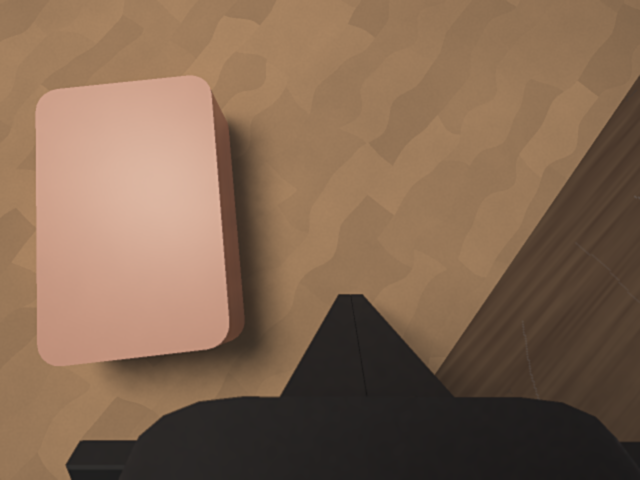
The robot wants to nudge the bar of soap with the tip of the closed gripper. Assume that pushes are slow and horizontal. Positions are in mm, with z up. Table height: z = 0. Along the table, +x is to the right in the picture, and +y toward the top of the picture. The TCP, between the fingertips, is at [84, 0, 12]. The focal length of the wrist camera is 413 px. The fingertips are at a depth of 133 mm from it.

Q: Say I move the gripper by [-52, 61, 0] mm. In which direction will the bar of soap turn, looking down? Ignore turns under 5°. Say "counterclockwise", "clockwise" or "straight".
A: counterclockwise

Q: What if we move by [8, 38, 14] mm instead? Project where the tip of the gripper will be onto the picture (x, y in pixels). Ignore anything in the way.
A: [376, 174]

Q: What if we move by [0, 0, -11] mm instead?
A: [347, 301]

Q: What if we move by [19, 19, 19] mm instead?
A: [422, 232]
